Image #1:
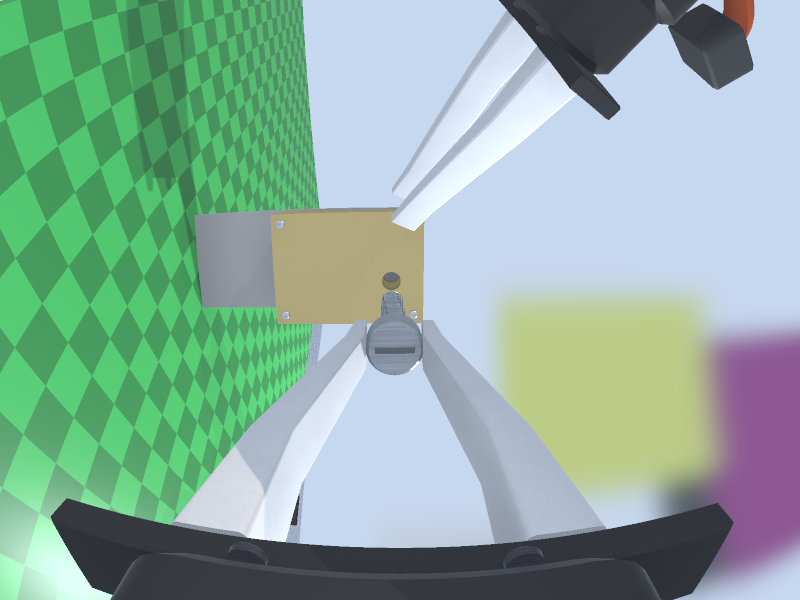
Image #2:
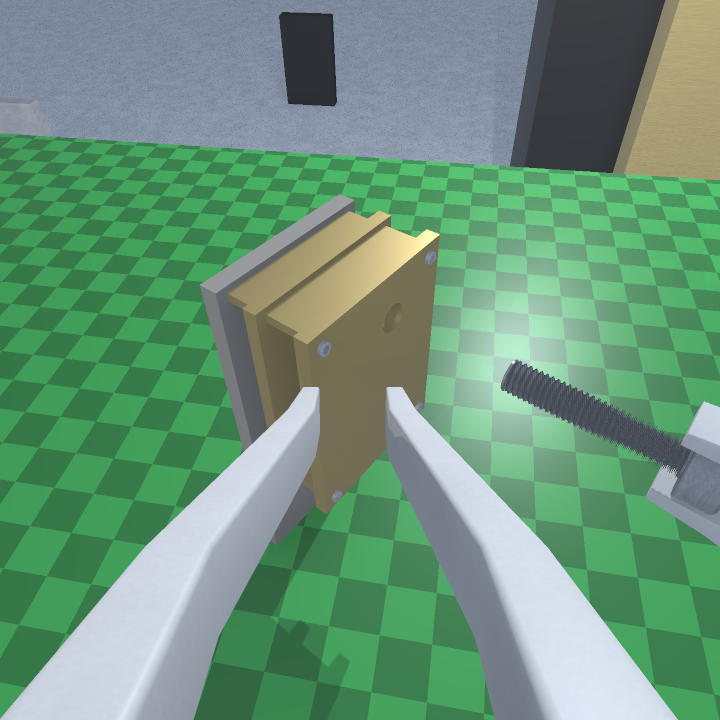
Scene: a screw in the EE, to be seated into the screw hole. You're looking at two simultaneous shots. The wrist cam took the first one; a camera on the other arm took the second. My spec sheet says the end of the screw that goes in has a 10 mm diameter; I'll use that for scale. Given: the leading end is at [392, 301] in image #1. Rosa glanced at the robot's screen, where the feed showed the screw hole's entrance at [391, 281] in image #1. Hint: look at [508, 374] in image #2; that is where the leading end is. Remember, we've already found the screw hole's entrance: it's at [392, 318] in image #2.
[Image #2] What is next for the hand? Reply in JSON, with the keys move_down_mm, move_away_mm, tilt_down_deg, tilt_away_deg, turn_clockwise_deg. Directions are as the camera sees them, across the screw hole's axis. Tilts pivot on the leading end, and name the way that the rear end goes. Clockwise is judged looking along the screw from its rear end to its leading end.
{"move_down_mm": 0.0, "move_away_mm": 0.0, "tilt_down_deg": 0, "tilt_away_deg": 0, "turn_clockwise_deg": 0}
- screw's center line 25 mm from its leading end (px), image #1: [393, 318]
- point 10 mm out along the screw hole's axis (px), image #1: [391, 285]
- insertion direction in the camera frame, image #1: [-0.03, -0.27, 0.96]
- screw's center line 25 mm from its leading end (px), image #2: [594, 416]
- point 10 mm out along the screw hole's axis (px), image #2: [419, 331]
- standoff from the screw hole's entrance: 4.01 cm
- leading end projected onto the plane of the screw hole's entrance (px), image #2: [392, 318]
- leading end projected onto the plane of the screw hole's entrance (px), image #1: [391, 281]
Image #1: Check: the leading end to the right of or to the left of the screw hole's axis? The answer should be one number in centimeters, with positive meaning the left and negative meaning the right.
0.00
